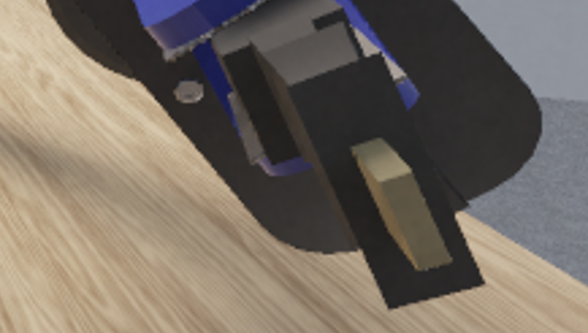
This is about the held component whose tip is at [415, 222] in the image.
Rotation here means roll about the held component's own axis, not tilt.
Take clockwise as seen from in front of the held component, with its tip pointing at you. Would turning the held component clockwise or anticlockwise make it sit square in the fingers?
Anticlockwise

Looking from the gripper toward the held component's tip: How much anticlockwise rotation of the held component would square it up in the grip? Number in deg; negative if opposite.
-13

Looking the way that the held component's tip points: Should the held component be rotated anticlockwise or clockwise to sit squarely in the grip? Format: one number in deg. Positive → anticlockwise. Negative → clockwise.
-13

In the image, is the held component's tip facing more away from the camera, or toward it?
Toward
